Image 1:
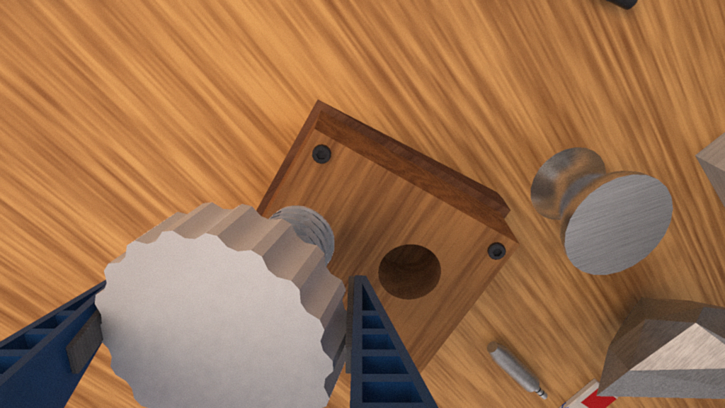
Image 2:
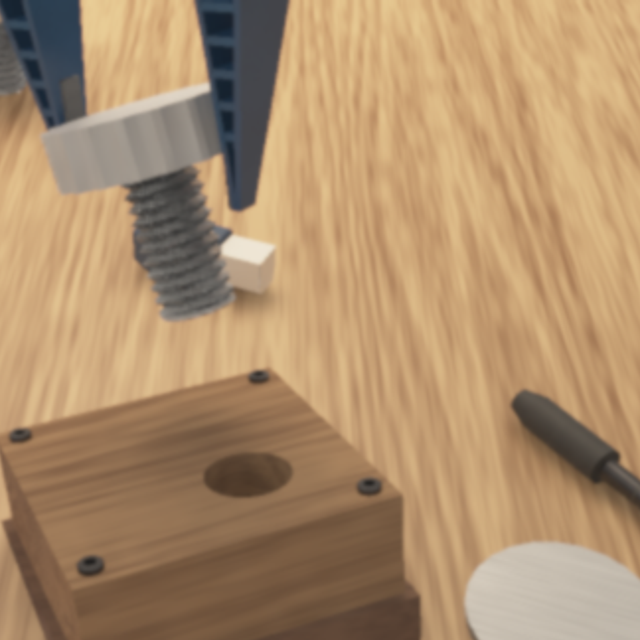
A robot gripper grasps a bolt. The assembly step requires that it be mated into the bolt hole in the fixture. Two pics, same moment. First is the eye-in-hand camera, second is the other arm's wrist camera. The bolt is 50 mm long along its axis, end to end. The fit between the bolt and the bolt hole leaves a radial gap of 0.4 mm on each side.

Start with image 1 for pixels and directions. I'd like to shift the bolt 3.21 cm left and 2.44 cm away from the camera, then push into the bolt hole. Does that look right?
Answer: No. That move goes the wrong way. Tilt the bolt's back end 13.9 degrees right, pivoting on its tip. Move the bolt 3.21 cm right and 2.44 cm away from the camera. Then push it straight in.
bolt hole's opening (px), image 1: (409, 272)
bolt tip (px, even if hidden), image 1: (301, 237)
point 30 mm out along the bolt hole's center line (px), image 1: (418, 325)
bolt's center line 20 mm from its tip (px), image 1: (271, 273)
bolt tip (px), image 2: (198, 309)
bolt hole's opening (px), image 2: (248, 474)
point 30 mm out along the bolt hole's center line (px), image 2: (237, 355)
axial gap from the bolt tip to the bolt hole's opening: 2.52 cm
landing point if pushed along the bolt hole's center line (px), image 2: (208, 400)
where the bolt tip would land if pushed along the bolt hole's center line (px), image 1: (309, 203)
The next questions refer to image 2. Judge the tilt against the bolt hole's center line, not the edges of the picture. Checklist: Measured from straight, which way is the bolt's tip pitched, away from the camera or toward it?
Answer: The tip is pitched 9.5° toward the camera.
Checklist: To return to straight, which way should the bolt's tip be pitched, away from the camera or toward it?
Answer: The tip should be pitched 9.5° away from the camera.
